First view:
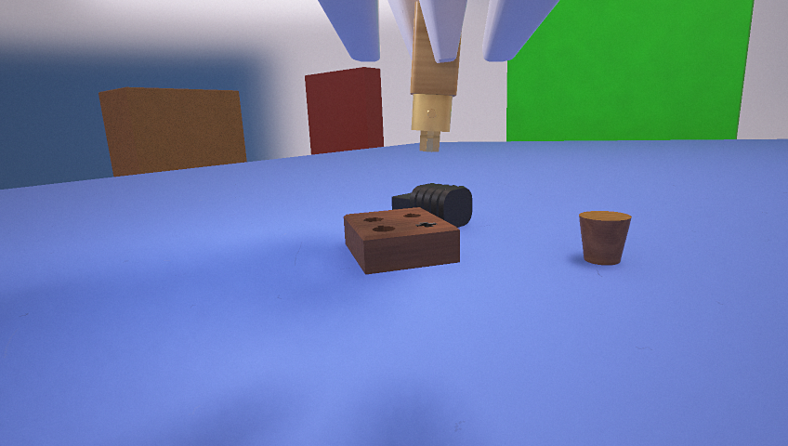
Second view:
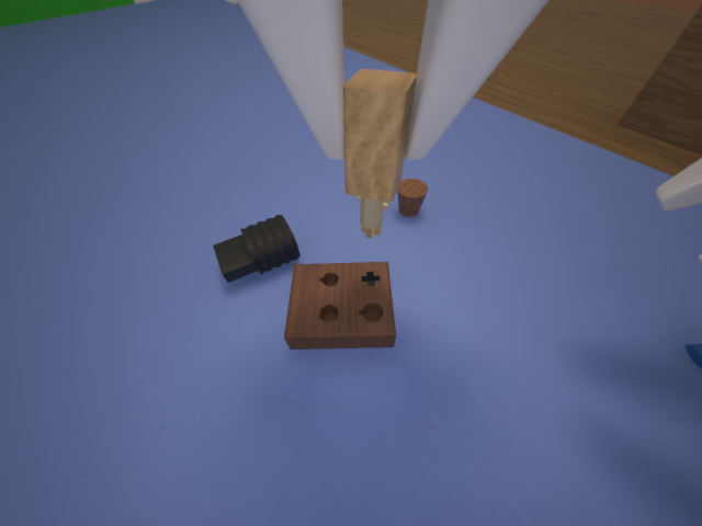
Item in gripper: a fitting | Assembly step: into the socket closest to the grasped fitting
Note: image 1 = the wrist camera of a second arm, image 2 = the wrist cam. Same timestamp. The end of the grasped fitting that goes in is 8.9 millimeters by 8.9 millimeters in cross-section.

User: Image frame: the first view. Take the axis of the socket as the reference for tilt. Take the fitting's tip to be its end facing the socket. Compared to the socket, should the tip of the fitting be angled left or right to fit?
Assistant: Right.
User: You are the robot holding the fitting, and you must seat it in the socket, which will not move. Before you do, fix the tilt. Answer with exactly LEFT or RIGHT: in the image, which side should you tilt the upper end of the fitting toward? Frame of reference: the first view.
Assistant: LEFT
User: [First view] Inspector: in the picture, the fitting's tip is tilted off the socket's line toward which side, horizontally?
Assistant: Left
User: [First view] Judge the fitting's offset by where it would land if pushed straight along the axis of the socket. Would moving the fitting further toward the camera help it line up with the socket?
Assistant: Yes
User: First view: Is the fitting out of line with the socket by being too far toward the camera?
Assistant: No
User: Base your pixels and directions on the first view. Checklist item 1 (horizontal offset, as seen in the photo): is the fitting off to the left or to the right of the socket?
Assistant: Right
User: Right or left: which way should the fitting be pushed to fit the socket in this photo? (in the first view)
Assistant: It should be pushed to the left.
